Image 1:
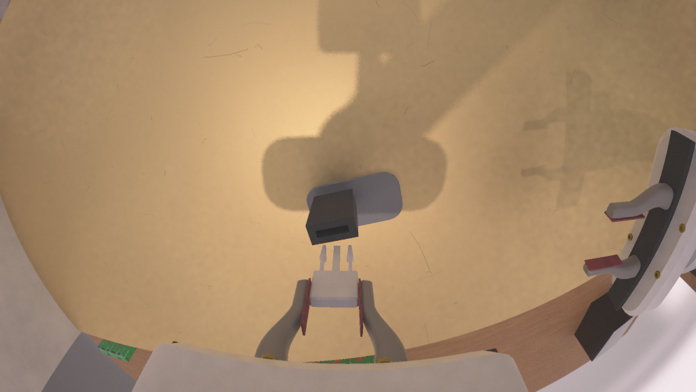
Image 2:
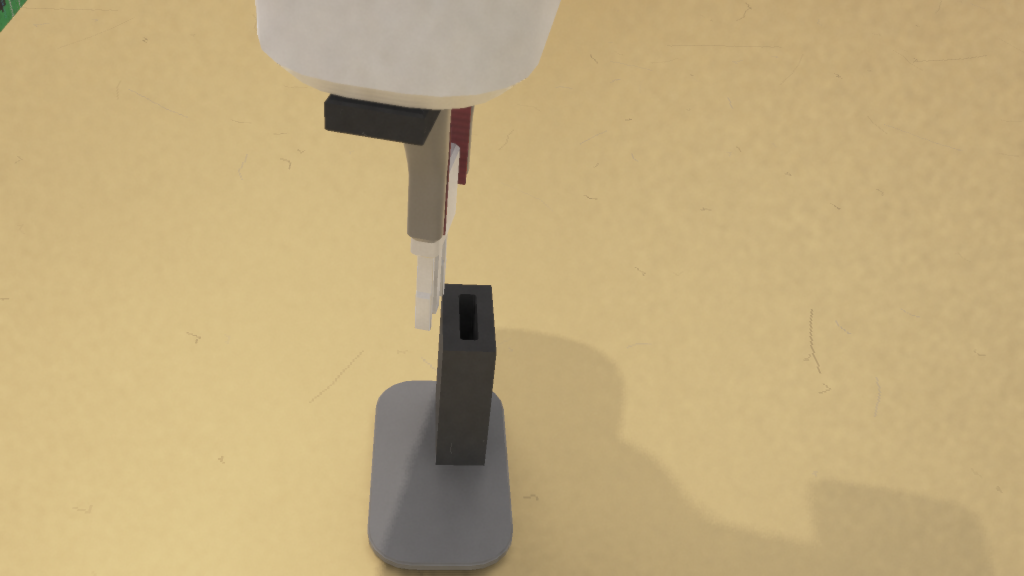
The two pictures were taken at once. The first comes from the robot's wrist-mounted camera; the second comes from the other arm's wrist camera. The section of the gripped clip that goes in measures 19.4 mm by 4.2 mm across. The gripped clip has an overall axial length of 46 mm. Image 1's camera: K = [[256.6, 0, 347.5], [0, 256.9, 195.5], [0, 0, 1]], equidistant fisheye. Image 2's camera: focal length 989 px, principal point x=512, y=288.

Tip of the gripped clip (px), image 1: x=337, y=247
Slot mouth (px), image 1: x=332, y=231
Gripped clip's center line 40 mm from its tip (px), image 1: x=334, y=294
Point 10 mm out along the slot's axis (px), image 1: x=331, y=240
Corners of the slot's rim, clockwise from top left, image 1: x=314, y=231, x=347, y=224, x=349, y=231, x=317, y=238
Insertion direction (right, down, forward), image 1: [0.00, -0.40, 0.92]
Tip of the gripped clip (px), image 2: x=429, y=309
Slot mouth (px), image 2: x=468, y=316
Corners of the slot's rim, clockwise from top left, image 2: x=458, y=293, x=476, y=294, x=478, y=340, x=460, y=339
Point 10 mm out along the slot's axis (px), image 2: x=470, y=287
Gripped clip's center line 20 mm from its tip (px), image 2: x=432, y=249
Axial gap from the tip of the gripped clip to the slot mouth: 2.2 mm
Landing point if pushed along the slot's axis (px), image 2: x=429, y=316
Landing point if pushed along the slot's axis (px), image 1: x=337, y=245
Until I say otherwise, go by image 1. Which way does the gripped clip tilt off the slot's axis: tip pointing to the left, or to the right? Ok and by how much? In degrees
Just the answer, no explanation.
0 degrees
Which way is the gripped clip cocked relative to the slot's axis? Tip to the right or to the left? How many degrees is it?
0 degrees
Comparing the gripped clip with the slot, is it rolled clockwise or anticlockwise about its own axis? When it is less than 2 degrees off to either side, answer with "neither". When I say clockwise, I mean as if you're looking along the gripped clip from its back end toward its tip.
Clockwise
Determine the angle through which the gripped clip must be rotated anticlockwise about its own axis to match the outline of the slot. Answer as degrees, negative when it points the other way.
+13
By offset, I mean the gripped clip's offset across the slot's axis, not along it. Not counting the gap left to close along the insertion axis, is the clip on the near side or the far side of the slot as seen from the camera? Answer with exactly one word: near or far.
far
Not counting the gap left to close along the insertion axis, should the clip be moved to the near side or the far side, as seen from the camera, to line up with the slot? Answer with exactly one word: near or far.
near
